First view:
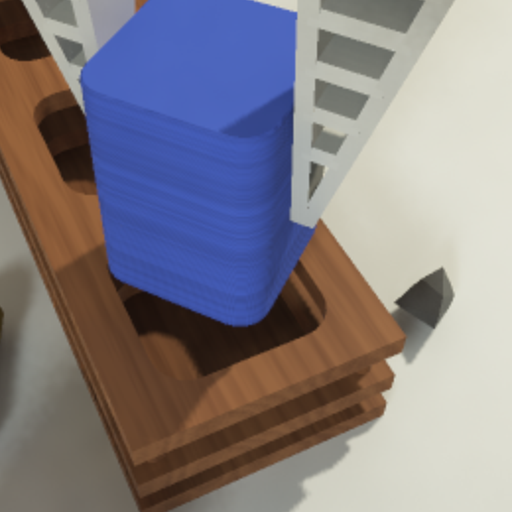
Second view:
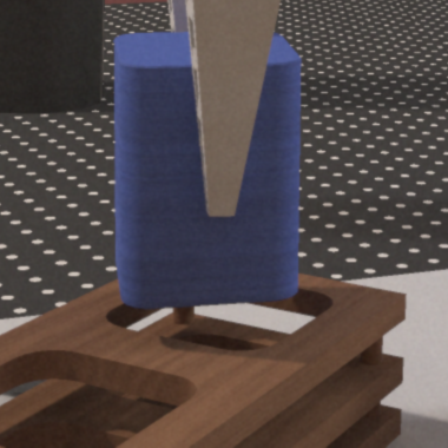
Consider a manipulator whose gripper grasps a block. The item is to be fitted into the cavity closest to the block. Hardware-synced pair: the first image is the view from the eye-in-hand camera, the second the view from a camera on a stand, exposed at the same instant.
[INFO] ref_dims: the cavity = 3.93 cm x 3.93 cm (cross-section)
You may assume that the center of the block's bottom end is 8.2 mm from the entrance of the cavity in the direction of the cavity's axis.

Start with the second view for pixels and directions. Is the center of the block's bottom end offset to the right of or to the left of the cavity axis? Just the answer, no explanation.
Left

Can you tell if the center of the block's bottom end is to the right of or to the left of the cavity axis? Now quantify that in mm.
3.8 mm left

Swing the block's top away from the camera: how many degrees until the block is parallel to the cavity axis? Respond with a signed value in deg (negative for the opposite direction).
1.1

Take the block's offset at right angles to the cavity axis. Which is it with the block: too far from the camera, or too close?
Too close to the camera, 2.7 mm.

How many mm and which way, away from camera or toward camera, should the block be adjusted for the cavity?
2.7 mm away from the camera.
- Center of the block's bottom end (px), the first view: (214, 243)
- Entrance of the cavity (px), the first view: (214, 284)
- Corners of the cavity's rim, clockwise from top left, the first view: (96, 249), (255, 195), (340, 321), (165, 392)
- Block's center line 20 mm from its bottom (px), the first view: (213, 174)
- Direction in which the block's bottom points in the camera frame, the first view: [0.00, 0.67, 0.74]
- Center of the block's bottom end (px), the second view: (204, 275)
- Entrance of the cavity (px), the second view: (222, 308)
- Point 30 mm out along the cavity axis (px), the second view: (225, 171)
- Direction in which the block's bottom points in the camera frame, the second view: [-0.03, 0.99, 0.15]
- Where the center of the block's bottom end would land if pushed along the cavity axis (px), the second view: (203, 313)
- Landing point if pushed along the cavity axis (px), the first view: (214, 267)

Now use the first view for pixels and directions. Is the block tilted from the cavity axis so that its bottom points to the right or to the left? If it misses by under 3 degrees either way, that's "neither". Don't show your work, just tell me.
neither
